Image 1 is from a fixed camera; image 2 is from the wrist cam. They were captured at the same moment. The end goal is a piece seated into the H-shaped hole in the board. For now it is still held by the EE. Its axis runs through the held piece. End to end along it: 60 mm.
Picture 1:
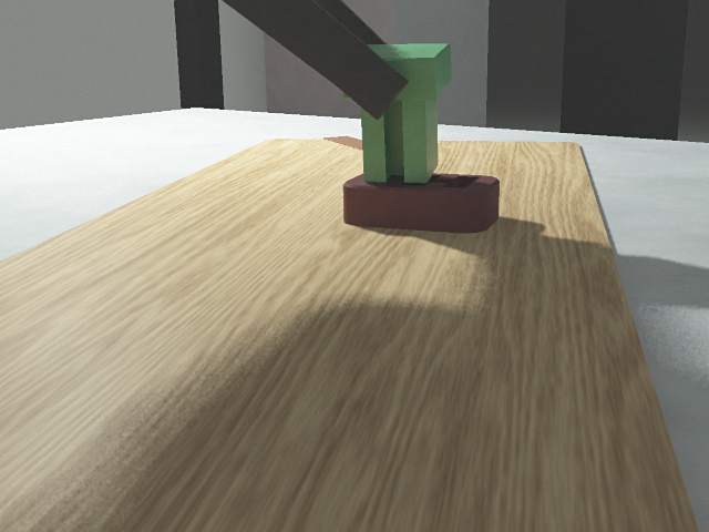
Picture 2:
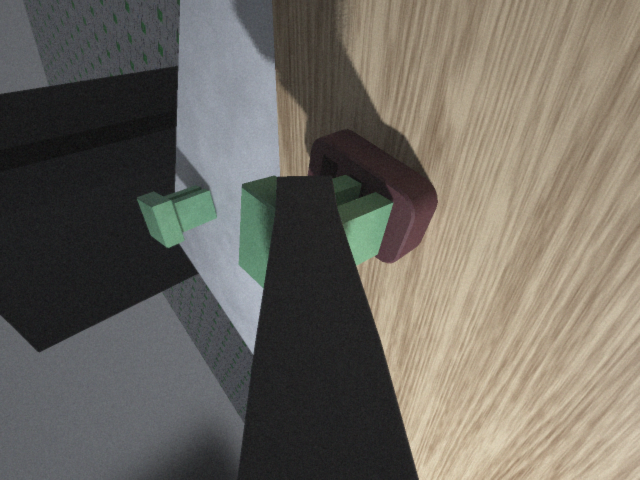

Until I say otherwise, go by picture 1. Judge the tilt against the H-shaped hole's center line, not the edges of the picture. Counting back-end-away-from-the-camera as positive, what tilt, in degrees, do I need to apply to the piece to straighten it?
7 degrees

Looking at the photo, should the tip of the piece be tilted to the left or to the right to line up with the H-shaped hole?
To the left.

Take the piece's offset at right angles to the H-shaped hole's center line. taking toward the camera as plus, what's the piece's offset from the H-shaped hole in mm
-5 mm

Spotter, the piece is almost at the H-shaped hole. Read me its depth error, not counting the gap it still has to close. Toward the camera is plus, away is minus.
-5 mm

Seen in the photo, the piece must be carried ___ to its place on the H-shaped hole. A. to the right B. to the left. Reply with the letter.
A

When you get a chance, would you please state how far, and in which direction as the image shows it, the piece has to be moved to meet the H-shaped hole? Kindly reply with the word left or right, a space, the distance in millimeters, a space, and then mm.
right 19 mm

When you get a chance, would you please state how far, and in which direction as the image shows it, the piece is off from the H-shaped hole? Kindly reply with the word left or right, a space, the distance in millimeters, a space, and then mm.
left 19 mm
